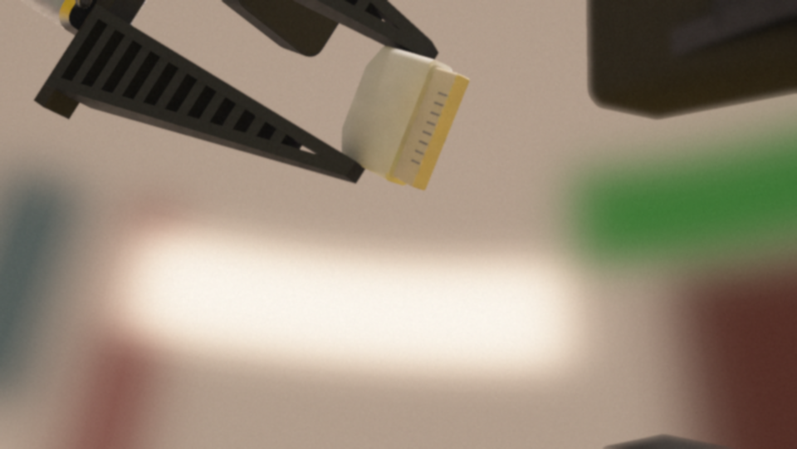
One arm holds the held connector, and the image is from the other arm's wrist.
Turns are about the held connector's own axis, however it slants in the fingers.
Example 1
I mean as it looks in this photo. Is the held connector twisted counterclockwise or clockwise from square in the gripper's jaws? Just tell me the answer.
Counterclockwise
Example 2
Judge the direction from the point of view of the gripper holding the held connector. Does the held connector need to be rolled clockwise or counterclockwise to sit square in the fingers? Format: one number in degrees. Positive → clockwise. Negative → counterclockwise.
-14
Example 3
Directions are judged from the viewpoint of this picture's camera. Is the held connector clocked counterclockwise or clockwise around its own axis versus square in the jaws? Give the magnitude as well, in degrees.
Counterclockwise, 14 degrees
